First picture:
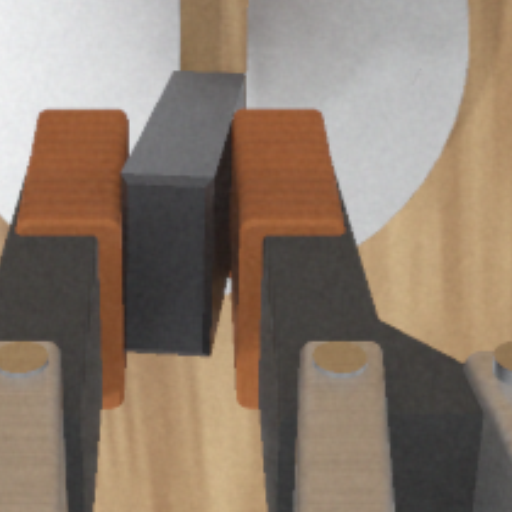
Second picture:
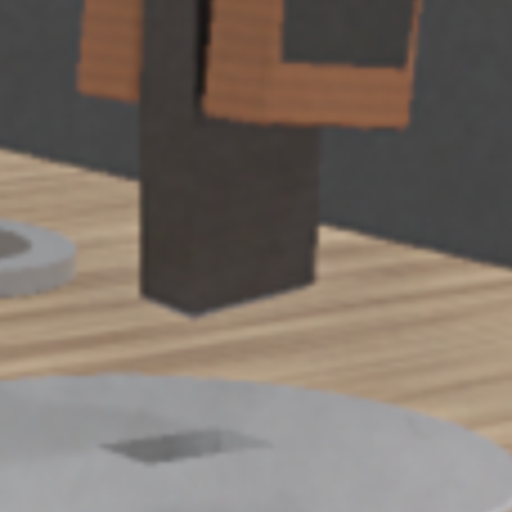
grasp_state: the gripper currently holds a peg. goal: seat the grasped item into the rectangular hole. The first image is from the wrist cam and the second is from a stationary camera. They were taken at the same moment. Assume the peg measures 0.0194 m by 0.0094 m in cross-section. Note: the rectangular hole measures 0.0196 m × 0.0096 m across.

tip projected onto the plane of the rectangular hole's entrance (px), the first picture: (212, 95)
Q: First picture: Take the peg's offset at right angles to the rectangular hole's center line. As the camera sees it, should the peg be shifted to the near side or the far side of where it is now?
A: the near side
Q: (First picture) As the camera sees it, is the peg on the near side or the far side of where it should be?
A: the far side
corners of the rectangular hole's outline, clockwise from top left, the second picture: (95, 446), (221, 427), (274, 444), (148, 464)
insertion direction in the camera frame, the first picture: [0.05, -0.38, 0.92]
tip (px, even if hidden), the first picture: (208, 142)
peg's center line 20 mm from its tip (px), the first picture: (193, 187)
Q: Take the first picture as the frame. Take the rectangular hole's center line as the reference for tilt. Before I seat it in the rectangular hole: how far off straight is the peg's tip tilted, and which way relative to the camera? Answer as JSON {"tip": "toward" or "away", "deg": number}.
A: {"tip": "away", "deg": 6}
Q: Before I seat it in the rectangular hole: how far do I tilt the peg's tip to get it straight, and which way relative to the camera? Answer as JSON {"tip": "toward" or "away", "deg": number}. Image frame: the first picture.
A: {"tip": "toward", "deg": 6}
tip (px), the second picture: (228, 295)
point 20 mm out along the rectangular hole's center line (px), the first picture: (208, 112)
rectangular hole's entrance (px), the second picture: (185, 445)
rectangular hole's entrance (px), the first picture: (212, 61)
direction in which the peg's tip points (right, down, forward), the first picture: [0.11, -0.27, 0.96]
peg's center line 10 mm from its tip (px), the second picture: (229, 213)
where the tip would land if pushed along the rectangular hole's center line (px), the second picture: (219, 440)
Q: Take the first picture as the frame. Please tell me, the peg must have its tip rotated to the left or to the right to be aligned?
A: To the left.
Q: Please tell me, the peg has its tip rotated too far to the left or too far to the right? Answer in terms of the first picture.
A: Too far to the right.
